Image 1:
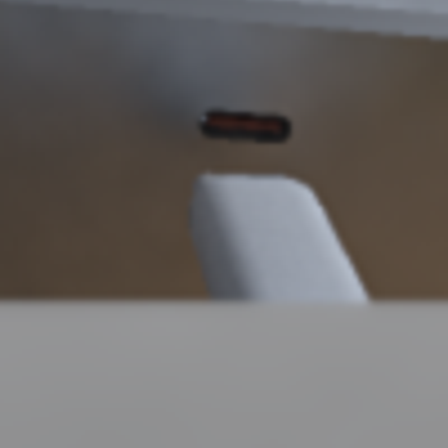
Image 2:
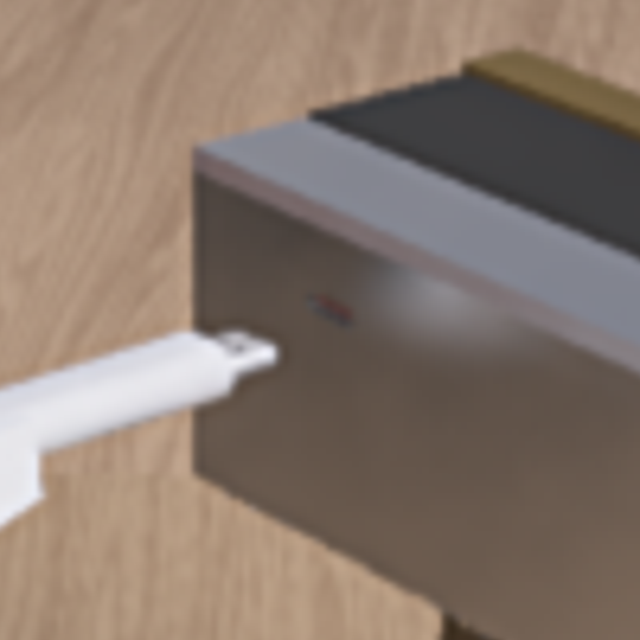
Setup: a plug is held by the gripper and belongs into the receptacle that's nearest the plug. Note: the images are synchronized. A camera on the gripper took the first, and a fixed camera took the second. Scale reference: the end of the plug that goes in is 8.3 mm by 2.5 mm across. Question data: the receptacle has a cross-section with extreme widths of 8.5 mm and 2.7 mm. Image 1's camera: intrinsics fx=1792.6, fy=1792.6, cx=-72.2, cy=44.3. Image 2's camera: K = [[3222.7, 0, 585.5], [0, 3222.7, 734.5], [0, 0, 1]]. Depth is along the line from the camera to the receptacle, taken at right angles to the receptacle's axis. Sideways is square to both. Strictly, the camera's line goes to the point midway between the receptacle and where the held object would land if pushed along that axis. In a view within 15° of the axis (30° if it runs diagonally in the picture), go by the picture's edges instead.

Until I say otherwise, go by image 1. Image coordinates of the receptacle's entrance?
(245, 126)
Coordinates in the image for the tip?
(241, 186)
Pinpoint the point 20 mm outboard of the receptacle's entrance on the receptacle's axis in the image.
(286, 191)
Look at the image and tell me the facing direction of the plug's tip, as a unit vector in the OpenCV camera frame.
[0.04, -0.24, 0.97]
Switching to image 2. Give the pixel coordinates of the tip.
(254, 347)
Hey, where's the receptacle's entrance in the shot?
(330, 309)
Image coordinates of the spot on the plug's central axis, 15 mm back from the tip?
(150, 381)
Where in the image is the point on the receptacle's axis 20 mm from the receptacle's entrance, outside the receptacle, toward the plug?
(196, 350)
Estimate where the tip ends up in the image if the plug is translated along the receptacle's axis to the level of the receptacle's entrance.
(320, 327)
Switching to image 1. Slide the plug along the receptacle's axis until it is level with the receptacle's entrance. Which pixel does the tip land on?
(223, 154)
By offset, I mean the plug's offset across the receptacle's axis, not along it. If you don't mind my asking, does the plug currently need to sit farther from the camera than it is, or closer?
closer
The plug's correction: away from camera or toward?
Toward the camera.
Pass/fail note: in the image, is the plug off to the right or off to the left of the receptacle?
Off to the left
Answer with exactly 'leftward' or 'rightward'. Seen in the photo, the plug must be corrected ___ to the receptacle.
rightward
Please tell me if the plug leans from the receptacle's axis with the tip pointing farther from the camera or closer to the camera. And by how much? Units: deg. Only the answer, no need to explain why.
0.2° closer
